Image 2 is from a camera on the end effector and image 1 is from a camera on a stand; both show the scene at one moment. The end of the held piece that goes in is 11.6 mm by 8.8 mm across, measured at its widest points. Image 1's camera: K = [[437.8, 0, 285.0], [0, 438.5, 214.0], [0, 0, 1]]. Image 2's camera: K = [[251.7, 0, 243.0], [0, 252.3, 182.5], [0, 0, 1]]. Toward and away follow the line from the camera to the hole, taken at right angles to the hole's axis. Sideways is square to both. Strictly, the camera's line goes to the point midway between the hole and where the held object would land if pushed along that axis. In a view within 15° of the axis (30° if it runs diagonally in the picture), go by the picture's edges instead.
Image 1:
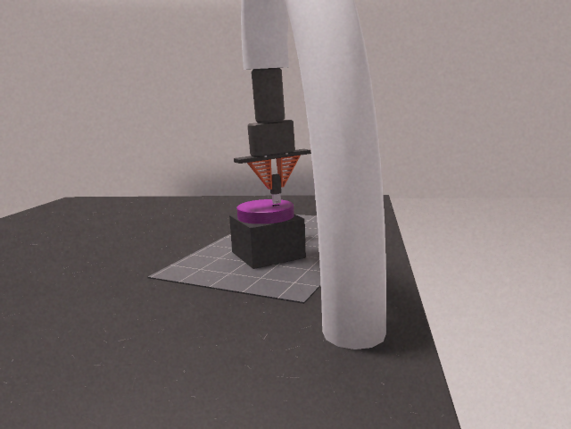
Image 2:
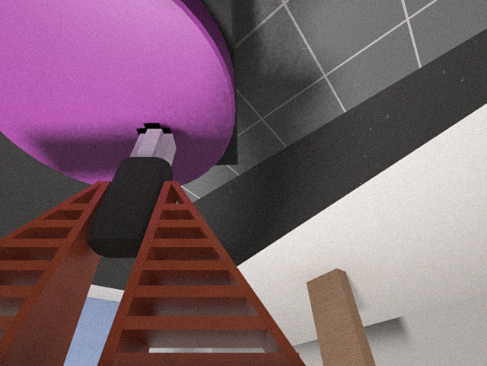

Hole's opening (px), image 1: [275, 205]

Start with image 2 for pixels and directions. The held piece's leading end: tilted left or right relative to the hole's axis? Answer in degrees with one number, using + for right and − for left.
2

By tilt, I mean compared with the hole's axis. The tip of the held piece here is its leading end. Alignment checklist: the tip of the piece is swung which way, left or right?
right

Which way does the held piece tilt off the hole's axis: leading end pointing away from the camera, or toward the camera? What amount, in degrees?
Toward, 1 deg
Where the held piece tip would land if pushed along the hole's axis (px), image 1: [276, 205]
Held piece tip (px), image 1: [276, 203]
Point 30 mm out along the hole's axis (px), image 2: [135, 198]

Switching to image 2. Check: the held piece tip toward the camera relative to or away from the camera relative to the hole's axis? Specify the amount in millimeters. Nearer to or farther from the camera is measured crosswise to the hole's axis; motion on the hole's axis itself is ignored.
Toward, 1.0 mm
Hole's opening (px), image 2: [155, 136]
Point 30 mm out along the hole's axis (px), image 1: [275, 185]
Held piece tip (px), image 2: [158, 140]

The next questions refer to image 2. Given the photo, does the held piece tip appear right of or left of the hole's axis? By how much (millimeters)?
Right, 1.6 mm

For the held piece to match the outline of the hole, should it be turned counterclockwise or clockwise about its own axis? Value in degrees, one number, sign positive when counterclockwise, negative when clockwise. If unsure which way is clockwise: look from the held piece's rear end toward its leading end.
0
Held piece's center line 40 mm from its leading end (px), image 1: [274, 177]
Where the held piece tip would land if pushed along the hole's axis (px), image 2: [160, 135]
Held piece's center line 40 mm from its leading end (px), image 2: [123, 236]

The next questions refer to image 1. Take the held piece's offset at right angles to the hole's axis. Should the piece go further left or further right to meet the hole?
left
